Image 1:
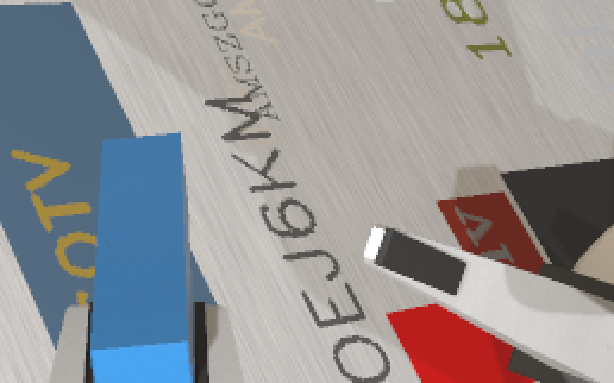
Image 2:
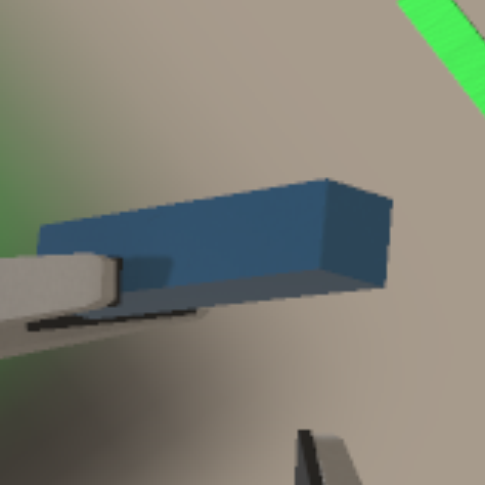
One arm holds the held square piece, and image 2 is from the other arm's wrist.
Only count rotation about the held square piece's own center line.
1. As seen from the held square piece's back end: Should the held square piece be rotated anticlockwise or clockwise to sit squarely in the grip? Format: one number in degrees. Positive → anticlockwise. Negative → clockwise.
-6
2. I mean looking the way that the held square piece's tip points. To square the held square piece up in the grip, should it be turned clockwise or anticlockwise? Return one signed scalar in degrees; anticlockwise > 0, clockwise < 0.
-6
